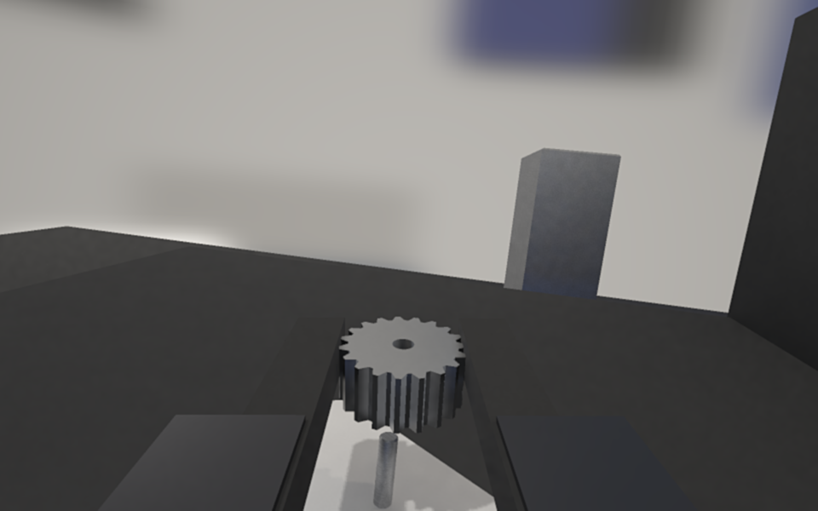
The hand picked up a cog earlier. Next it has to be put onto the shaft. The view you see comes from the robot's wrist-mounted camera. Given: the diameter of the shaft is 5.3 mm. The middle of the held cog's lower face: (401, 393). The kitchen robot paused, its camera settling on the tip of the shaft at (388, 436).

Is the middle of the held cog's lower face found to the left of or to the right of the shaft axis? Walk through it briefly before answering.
Bottom at (401, 393), shaft at (388, 436)
Gap along the axis ≈ 11.4 mm
Pushed straight on, it lands at (397, 431)
Its miss has a component of 8.0 px to the right
Scale that way ≈ 3.63 px/mm
Offset = 8.0 / 3.63 = 2.2 mm
Answer: Right
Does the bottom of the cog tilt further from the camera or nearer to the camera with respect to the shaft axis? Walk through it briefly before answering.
Bottom at (401, 393)
10 mm back along its center line: (402, 361)
If it were straight, that would be at (404, 359)
The difference has a component of 1.8 px nearer to the camera
At about 1.48 px/mm, that's 1.8 / 1.48 = 1.2 mm
Its upper end leans asin(1.2 / 10) = 7° that way, so its bottom points further from the camera
Answer: Further
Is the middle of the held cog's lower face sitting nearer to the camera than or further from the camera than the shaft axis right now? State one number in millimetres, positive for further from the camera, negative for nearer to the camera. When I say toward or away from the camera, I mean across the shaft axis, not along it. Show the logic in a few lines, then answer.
Bottom at (401, 393), shaft at (388, 436)
Gap along the axis ≈ 11.4 mm
Pushed straight on, it lands at (397, 431)
Its miss has a component of 5.5 px further from the camera
Scale that way ≈ 1.99 px/mm
Offset = 5.5 / 1.99 = 2.8 mm
Answer: 2.8
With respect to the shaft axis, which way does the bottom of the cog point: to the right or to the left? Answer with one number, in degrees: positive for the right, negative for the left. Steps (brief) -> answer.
Bottom at (401, 393)
10 mm back along its center line: (402, 361)
If it were straight, that would be at (404, 359)
The difference has a component of 1.9 px to the left
At about 3.72 px/mm, that's 1.9 / 3.72 = 0.5 mm
Its upper end leans asin(0.5 / 10) = 3° that way, so its bottom points to the right
Answer: 3
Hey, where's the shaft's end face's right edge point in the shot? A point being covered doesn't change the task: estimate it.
(396, 436)
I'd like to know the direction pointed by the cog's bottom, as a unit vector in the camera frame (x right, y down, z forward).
[-0.04, 0.95, 0.31]
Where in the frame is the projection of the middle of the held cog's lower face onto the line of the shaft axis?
(392, 397)
